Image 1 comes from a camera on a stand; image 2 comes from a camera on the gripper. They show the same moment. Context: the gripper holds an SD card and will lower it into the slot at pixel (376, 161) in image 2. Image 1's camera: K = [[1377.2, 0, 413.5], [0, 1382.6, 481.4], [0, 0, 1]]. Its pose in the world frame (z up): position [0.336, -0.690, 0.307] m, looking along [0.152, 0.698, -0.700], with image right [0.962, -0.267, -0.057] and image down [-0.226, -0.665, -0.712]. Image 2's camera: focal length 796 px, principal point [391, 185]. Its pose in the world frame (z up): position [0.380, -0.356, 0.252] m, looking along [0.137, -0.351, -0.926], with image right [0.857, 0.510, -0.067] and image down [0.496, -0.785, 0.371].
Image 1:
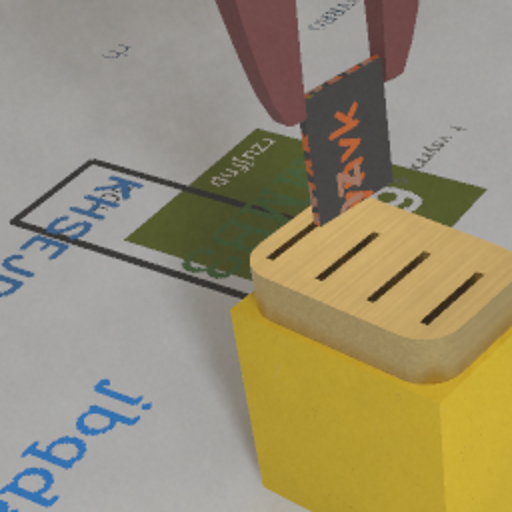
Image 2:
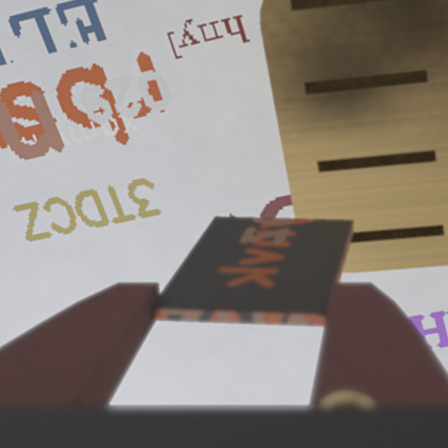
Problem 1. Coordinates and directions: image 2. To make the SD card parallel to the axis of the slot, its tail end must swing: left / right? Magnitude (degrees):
right, 1°
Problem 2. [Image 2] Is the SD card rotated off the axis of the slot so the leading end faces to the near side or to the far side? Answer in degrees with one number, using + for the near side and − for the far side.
-1
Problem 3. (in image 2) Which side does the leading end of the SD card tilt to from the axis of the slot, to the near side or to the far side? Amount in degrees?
far side, 1°
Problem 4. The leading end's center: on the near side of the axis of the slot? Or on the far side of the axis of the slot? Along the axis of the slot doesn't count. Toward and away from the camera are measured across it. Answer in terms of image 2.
far side
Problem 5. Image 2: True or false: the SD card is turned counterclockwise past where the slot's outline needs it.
False
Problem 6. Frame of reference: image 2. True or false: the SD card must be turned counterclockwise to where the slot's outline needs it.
True
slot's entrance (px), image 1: [399, 276]
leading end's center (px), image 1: [354, 203]
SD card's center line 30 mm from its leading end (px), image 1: [340, 85]
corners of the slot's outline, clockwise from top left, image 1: [365, 299], [423, 251], [431, 254], [373, 303]
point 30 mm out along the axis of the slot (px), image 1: [391, 173]
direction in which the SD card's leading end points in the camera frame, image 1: [0.07, 0.72, 0.69]
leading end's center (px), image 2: [284, 223]
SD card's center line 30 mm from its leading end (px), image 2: [241, 310]
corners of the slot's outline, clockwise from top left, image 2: [316, 161], [435, 150], [436, 161], [318, 172]
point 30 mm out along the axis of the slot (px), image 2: [361, 222]
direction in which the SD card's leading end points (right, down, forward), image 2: [0.07, -0.35, 0.93]
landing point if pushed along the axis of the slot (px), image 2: [311, 164]
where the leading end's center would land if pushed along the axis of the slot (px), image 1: [364, 303]
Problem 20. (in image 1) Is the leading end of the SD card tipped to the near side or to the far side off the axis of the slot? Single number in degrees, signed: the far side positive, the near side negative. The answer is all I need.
-1
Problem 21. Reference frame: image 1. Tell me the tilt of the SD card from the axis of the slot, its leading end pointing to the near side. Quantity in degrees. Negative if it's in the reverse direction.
1
